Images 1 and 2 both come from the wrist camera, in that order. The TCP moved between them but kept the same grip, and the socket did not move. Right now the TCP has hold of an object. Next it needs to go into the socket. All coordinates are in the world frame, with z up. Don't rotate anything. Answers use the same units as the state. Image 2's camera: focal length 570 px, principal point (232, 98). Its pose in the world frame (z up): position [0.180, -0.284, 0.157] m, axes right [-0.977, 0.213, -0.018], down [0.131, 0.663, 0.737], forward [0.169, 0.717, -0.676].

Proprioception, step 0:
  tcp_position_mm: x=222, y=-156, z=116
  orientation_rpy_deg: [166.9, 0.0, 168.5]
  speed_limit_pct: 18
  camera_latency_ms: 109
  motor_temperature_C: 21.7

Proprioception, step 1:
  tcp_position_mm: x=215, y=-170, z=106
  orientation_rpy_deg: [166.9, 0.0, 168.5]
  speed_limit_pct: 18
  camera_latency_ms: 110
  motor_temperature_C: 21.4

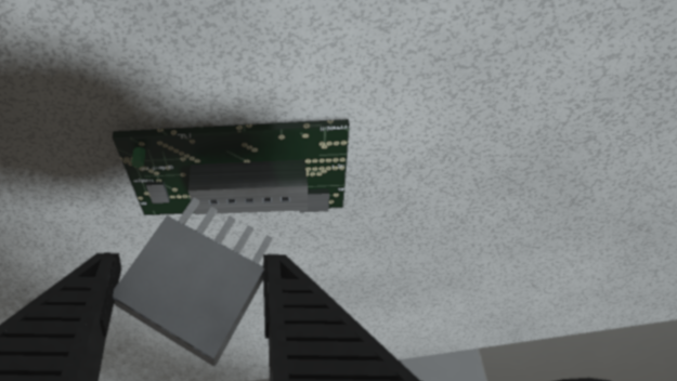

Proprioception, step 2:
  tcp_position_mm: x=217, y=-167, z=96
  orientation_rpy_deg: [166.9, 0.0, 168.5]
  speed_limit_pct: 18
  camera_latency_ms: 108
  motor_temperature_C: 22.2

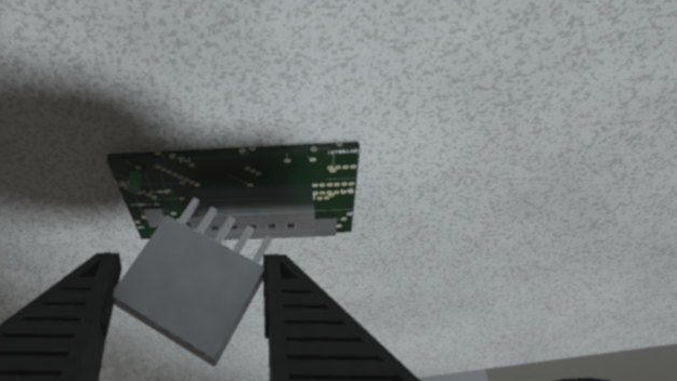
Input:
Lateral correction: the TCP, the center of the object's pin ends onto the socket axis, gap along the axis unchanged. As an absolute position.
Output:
x=215, y=-152, z=96

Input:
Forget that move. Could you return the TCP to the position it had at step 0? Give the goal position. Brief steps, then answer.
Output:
Now at x=217, y=-167, z=96
Move by x=5, y=11, z=20
x: 217 + 5 = 222
y: -167 + 11 = -156
z: 96 + 20 = 116
Answer: x=222, y=-156, z=116
